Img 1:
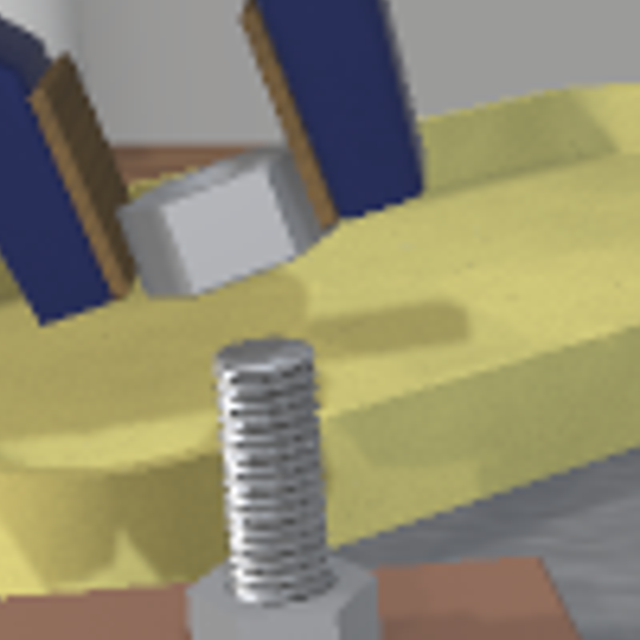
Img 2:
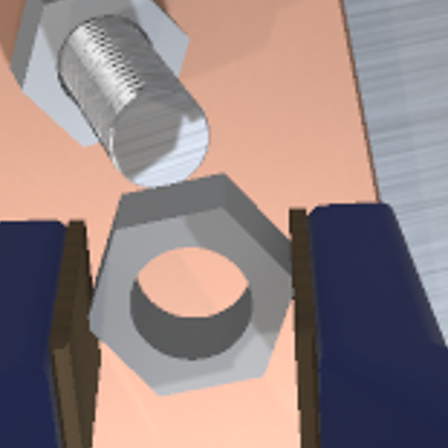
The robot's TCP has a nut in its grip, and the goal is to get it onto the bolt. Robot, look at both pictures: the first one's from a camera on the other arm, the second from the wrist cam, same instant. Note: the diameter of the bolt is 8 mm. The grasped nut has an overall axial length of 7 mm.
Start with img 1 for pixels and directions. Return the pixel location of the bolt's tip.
[263, 350]

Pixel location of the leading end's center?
[243, 263]

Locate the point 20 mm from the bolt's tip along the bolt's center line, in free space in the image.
[243, 88]

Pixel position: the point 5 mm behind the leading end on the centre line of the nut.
[219, 199]

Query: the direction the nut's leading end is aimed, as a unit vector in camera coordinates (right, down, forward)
[0.37, 0.91, 0.17]

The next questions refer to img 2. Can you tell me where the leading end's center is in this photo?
[193, 264]

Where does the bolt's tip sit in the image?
[160, 141]

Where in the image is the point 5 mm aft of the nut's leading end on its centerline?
[191, 293]

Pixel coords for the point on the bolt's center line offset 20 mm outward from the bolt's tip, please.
[235, 246]

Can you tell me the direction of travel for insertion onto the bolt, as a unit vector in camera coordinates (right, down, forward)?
[-0.25, -0.43, 0.86]

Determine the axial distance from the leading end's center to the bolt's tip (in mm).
8.4 mm

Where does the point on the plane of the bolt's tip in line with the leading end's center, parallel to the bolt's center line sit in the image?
[165, 220]

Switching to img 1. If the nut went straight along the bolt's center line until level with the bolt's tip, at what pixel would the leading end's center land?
[252, 375]

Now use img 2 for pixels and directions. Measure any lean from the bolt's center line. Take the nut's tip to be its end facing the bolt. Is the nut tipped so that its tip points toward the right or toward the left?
Its tip points toward the right.

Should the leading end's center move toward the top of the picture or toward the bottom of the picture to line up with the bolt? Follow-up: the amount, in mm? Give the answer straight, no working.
Up, 6.3 mm

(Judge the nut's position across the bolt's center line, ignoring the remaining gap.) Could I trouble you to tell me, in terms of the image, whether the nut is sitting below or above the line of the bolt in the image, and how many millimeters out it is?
Below, 6.3 mm
